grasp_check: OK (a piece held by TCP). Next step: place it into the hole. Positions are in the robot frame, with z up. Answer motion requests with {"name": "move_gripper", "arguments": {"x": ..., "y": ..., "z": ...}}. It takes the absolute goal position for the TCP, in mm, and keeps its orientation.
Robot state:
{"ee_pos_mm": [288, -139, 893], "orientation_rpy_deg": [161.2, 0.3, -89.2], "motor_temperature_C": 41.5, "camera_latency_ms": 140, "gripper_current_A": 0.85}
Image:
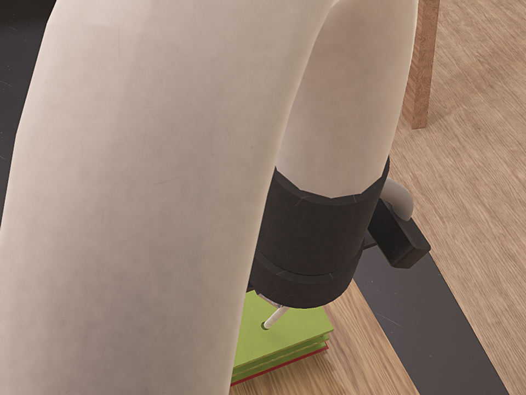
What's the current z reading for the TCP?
893 mm

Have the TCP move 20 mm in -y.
{"name": "move_gripper", "arguments": {"x": 288, "y": -159, "z": 893}}

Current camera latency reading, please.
140 ms
